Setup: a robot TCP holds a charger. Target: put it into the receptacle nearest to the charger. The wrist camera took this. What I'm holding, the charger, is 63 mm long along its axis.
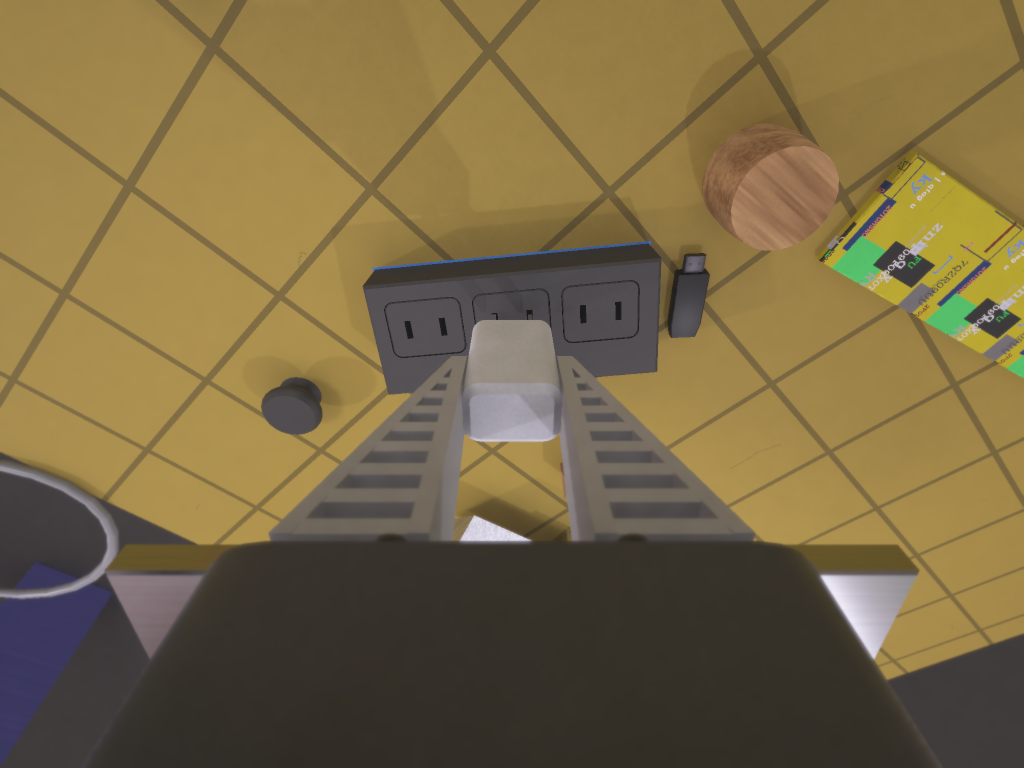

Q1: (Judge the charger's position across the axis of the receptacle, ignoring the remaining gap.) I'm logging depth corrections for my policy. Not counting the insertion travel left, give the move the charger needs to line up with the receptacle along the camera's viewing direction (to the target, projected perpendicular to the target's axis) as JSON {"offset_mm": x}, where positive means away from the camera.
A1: {"offset_mm": 1.4}
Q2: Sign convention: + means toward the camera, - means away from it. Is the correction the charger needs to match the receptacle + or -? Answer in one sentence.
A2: The correction is -.
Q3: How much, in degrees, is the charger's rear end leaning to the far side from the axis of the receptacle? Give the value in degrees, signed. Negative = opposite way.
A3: 0
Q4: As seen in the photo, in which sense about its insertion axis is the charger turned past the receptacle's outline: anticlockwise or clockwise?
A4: clockwise
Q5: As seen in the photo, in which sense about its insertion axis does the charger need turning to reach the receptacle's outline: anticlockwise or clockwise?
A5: anticlockwise
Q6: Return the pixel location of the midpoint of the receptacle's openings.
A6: (512, 320)
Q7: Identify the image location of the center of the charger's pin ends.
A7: (511, 322)
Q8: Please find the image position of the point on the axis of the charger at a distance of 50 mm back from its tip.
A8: (511, 391)
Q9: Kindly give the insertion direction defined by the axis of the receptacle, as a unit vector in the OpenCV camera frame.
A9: [0.00, -0.48, 0.88]
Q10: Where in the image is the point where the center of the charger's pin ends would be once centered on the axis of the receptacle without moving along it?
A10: (512, 325)
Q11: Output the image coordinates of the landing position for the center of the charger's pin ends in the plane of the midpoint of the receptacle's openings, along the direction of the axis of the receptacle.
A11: (511, 317)
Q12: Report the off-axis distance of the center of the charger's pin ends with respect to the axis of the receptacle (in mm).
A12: 1.4 mm
